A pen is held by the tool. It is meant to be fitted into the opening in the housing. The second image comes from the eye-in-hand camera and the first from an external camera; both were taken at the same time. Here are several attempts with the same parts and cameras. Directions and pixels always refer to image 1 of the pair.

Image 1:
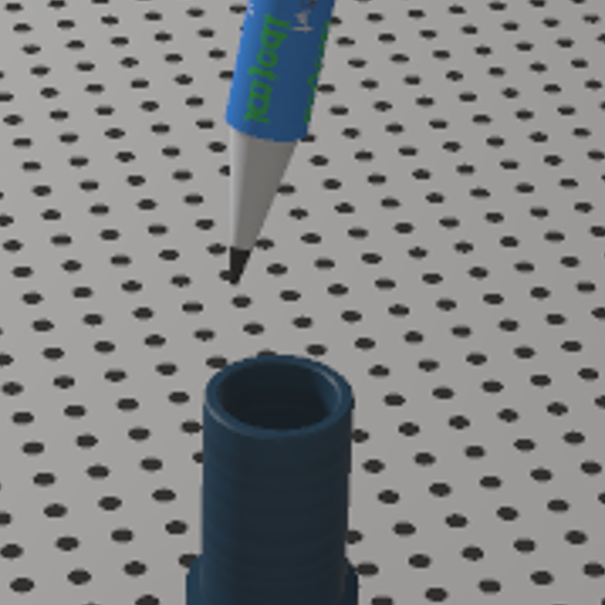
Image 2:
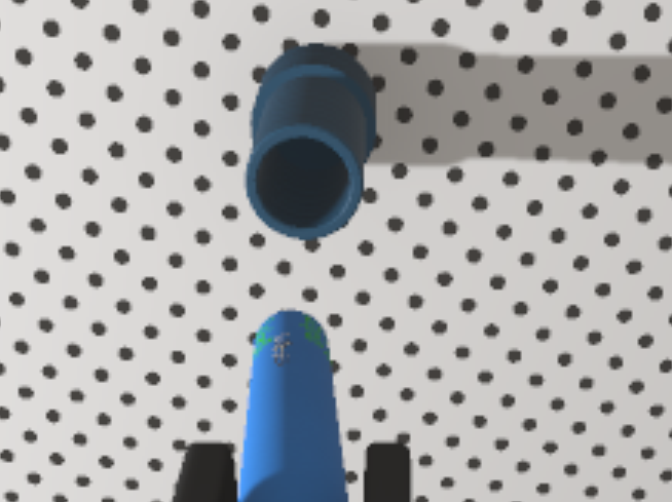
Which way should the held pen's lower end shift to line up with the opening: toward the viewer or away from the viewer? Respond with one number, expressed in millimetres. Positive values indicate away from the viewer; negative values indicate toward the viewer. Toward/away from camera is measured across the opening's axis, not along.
11.0

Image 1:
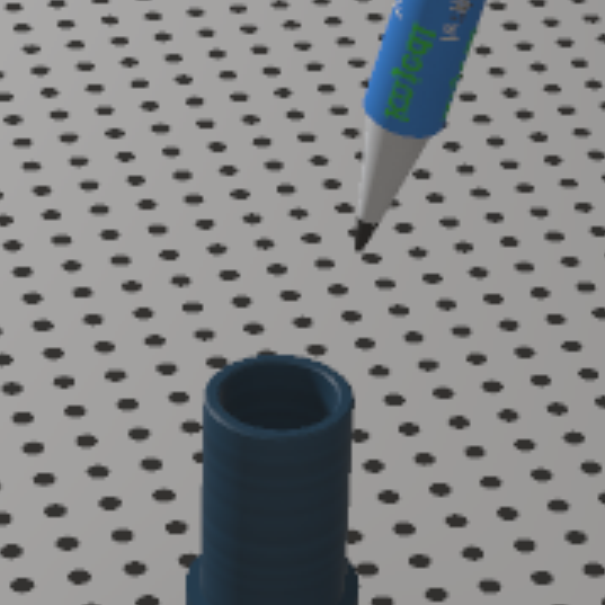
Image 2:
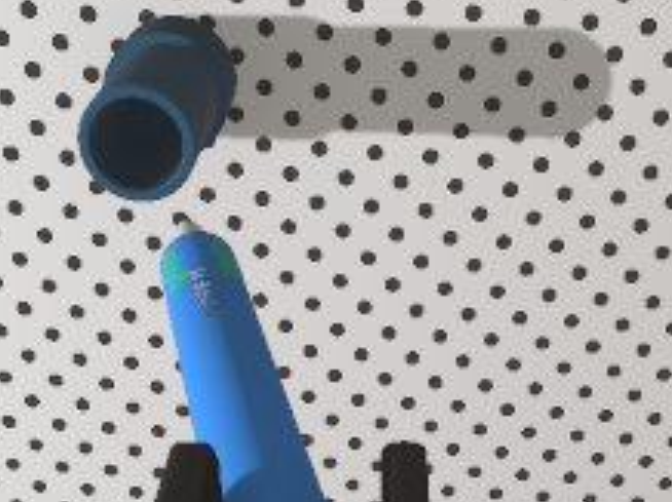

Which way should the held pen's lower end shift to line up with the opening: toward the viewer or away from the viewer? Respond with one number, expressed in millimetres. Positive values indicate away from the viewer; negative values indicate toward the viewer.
7.7

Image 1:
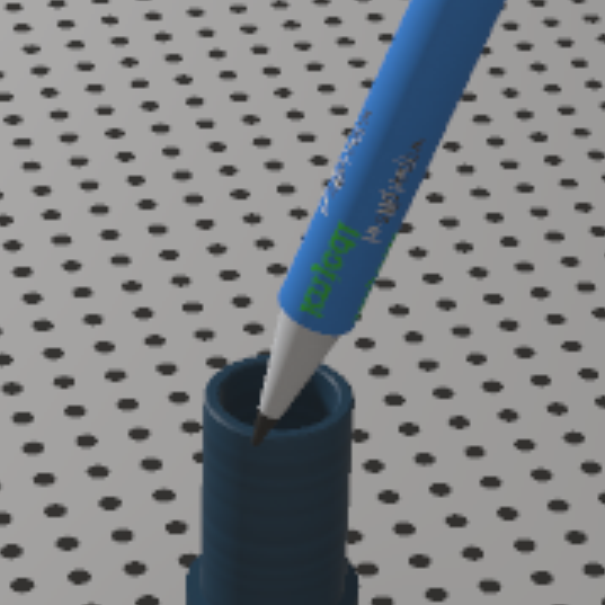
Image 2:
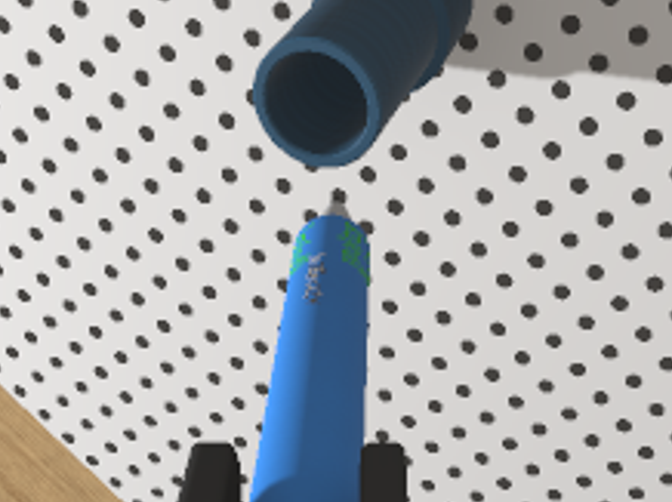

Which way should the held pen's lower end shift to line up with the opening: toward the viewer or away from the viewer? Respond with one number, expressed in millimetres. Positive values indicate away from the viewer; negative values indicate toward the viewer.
14.1
